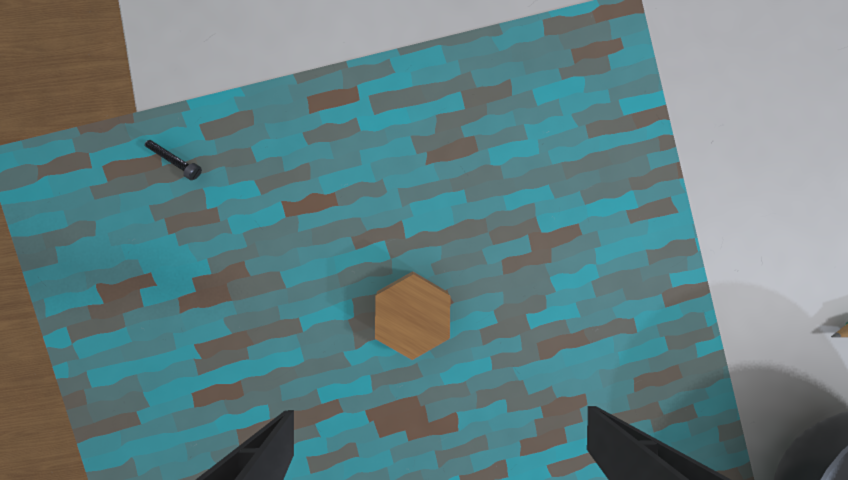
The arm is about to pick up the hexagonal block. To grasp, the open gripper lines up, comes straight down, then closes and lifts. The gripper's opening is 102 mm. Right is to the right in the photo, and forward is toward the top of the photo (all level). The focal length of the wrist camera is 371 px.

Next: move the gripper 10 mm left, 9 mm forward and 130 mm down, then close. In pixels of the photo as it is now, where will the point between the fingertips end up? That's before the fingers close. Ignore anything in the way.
(409, 315)

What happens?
It's held firmly, and lifts cleanly.
